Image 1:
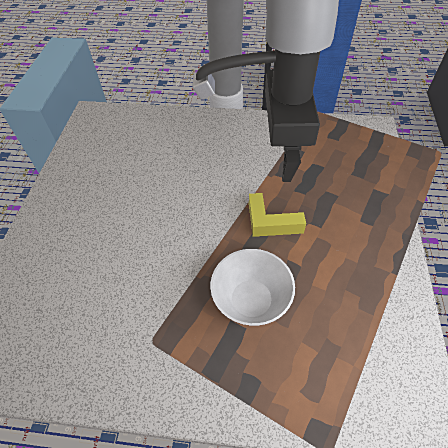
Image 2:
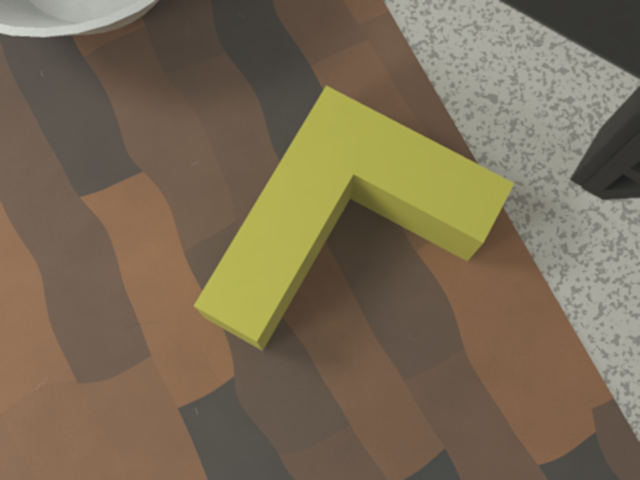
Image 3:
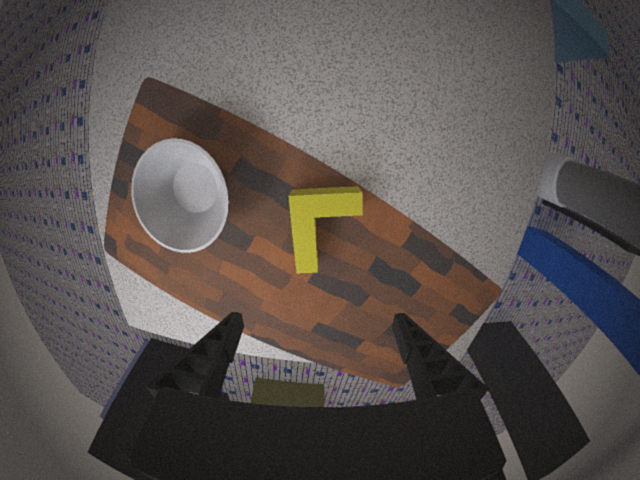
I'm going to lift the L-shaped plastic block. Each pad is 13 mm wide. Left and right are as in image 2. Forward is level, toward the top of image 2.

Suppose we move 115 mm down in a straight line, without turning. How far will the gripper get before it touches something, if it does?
All the way
